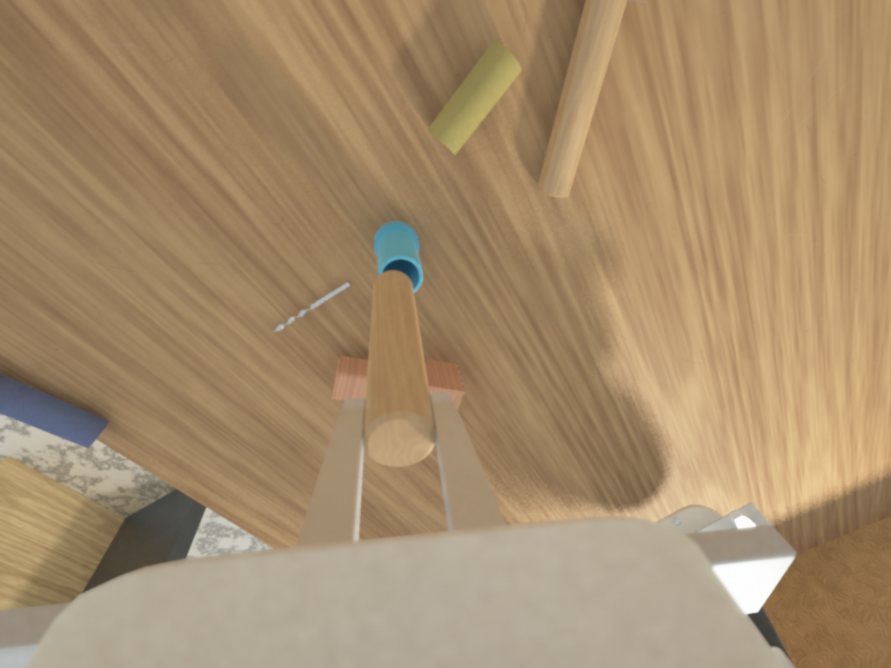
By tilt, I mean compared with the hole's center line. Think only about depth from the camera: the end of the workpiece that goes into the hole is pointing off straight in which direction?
Away from the camera
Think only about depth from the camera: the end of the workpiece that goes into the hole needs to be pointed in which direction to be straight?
Toward the camera
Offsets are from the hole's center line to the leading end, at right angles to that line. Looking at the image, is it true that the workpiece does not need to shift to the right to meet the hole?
No
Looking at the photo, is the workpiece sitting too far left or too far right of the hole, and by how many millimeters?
Too far left, 4.0 mm
